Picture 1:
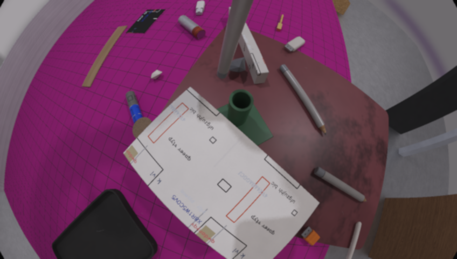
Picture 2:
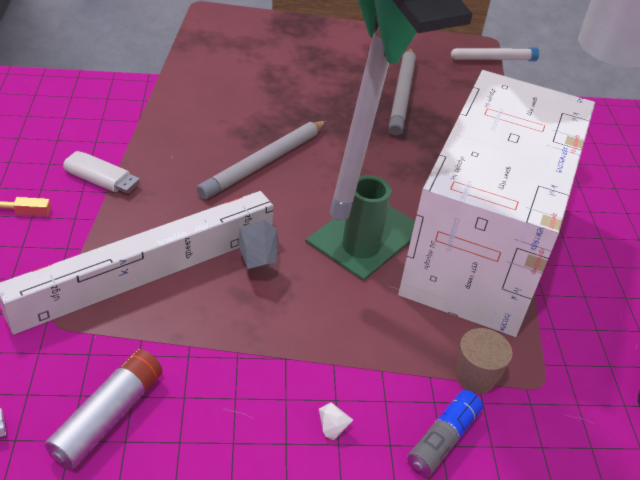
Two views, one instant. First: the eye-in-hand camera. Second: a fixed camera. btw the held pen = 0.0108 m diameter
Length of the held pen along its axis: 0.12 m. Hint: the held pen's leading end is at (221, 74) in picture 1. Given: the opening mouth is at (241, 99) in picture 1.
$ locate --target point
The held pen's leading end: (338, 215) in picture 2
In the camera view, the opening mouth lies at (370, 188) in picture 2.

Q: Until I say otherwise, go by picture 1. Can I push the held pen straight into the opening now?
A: Not yet. Swing the held pen's top 7 degrees left and 9 degrees to the far side, pivoting on its lower end. Move the held pen 22.2 mm right and 25.9 mm to the near side. Then slide it straight in.
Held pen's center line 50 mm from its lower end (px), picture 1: (229, 45)
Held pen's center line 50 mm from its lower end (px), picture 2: (359, 136)
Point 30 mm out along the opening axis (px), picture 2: (377, 147)
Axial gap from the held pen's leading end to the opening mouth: 2.2 mm
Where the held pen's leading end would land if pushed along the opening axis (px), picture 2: (338, 218)
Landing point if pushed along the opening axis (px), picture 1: (221, 75)
